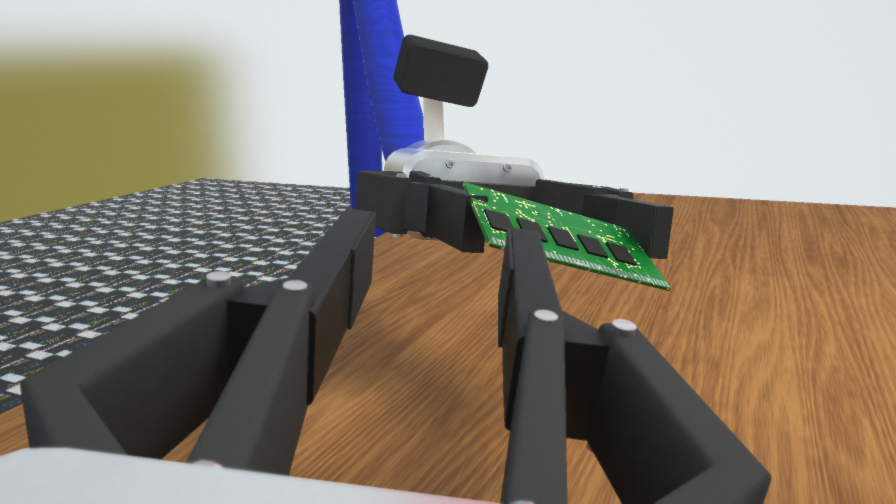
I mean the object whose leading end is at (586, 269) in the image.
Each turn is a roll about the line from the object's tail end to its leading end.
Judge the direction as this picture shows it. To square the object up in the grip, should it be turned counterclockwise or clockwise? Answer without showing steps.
Counterclockwise

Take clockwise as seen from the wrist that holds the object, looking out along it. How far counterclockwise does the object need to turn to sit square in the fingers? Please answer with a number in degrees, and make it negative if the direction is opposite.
-13
